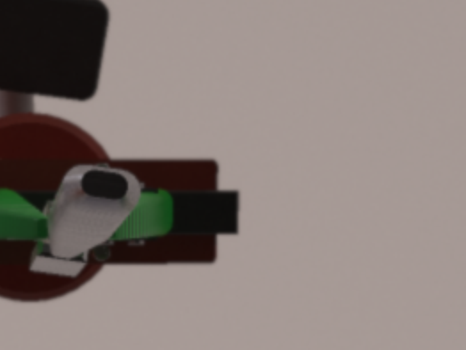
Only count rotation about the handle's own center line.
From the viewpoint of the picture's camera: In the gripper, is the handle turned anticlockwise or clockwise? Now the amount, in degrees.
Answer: clockwise, 8°
